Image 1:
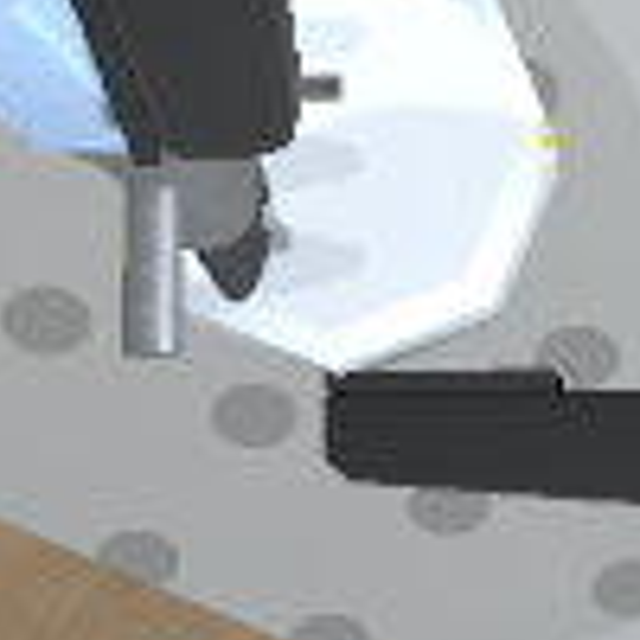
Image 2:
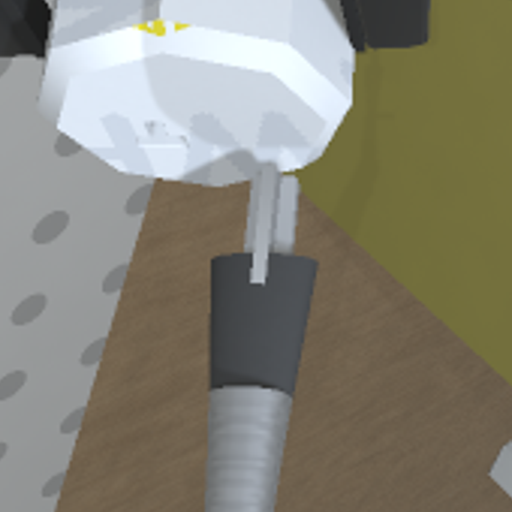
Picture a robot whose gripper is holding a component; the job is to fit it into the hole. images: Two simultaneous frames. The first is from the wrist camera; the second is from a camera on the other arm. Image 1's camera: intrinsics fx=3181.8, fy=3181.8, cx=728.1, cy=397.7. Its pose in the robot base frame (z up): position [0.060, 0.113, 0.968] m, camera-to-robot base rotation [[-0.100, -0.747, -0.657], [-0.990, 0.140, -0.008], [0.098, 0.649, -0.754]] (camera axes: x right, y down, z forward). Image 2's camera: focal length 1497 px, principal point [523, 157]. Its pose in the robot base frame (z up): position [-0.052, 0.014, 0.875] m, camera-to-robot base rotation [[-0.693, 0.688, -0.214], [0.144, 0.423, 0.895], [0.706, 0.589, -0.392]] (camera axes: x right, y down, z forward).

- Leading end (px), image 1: [258, 243]
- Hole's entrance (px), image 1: [305, 86]
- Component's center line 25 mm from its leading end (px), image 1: [193, 179]
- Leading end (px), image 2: [273, 173]
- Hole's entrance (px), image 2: [157, 134]
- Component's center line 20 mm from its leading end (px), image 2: [253, 374]
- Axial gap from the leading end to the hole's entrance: 0.003 m
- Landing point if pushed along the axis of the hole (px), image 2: [275, 145]
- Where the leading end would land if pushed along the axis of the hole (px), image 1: [263, 248]
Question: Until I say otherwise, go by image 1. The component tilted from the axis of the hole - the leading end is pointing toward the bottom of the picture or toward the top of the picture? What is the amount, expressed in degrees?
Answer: 2° down
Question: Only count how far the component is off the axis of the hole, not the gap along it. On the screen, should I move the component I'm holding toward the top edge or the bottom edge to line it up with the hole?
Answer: top
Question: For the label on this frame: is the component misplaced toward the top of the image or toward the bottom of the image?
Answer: Bottom
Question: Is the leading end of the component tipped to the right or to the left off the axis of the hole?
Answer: Right
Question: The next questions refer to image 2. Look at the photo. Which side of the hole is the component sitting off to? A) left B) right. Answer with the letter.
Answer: B
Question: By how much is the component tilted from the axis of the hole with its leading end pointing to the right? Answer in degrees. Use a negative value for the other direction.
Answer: +2
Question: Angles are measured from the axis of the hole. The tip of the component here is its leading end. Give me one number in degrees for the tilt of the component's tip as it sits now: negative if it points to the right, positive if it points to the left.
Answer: -2°
